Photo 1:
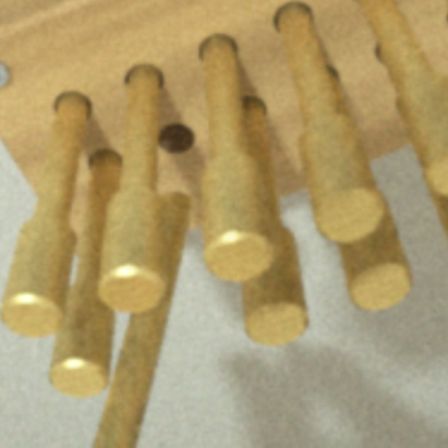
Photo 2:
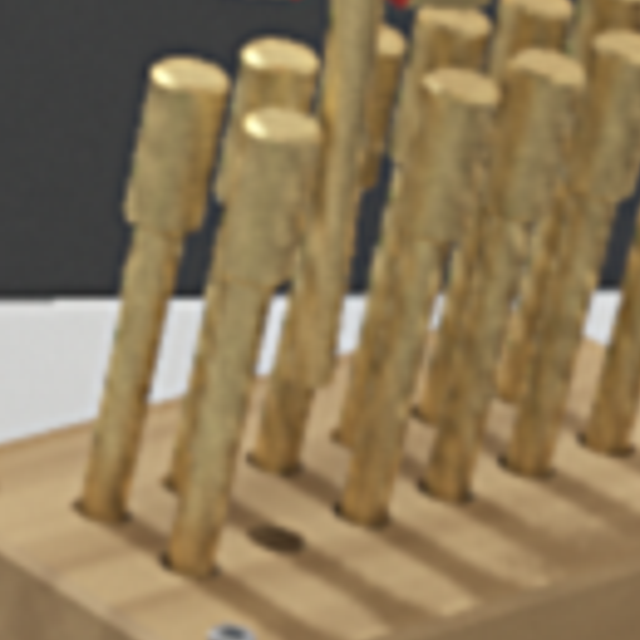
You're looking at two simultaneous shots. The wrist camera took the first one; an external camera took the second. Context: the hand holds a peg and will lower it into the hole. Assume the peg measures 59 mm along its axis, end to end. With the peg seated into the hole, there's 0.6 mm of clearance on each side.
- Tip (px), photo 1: [176, 202]
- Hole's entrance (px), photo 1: [176, 138]
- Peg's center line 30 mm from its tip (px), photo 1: [127, 398]
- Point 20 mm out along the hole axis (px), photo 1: [176, 227]
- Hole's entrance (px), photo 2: [277, 539]
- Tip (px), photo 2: [310, 375]
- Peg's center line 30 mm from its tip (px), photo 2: [347, 87]
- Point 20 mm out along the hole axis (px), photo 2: [322, 337]
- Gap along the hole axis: 15.9 mm
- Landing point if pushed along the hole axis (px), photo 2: [274, 535]
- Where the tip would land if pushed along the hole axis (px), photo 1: [176, 134]
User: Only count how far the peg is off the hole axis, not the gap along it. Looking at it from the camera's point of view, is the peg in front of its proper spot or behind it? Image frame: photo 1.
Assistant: front
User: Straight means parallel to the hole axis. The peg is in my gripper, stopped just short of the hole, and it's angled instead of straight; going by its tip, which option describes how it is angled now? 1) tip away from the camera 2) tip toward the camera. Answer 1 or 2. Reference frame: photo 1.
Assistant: 2
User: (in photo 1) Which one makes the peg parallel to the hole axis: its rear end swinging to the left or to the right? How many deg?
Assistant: Right, 9°
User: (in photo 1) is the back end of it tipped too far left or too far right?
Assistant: left
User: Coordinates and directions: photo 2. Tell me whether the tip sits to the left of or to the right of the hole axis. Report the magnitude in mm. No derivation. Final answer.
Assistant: Left, 0.3 mm
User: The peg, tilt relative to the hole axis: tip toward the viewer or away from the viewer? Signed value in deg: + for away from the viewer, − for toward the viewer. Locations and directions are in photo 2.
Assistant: 12
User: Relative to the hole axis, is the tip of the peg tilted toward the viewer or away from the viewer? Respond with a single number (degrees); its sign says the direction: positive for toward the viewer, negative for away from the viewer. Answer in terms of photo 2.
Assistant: -12
